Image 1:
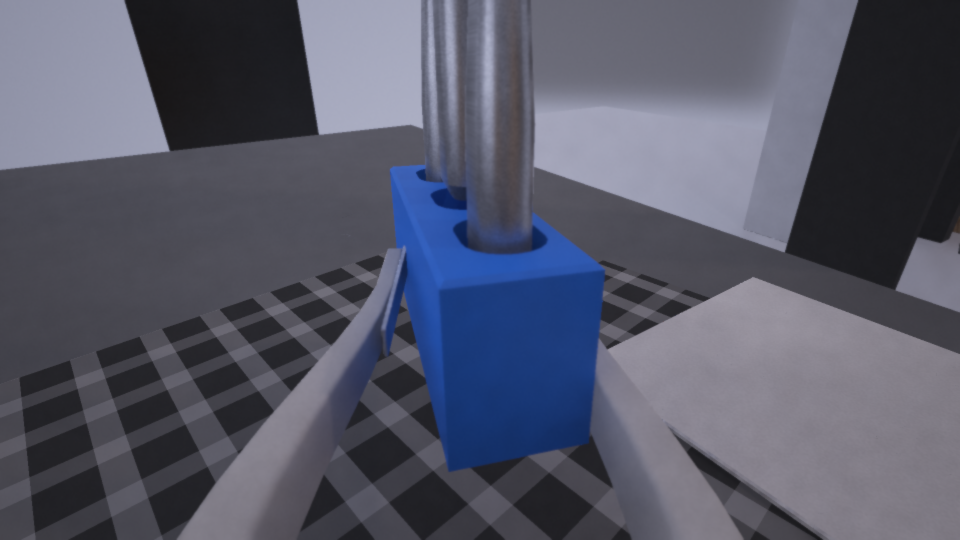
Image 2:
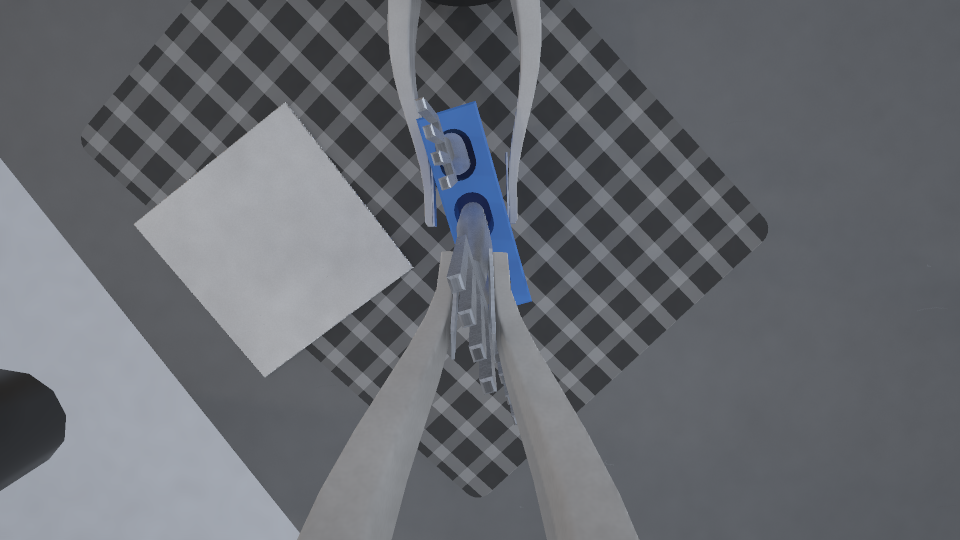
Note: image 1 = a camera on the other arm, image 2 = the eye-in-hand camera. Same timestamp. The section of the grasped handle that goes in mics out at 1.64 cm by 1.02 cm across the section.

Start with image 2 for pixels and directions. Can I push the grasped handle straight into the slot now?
Yes. It's lined up and straight, so push it straight in.

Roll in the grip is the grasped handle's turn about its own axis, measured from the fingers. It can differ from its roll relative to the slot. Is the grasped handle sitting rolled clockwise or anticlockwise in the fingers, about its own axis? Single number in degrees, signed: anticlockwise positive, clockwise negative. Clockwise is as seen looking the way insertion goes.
18
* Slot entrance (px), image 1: [465, 197]
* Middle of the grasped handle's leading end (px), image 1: [464, 195]
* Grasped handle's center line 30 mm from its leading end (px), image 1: [461, 58]
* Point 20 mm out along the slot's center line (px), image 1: [463, 108]
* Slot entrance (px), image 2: [474, 217]
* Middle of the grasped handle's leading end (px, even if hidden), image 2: [474, 219]
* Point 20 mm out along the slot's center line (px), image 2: [473, 222]
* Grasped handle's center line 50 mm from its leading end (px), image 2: [474, 236]
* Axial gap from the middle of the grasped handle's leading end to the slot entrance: 0.2 mm
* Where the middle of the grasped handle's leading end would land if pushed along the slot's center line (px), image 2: [474, 219]
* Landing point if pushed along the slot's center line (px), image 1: [464, 196]
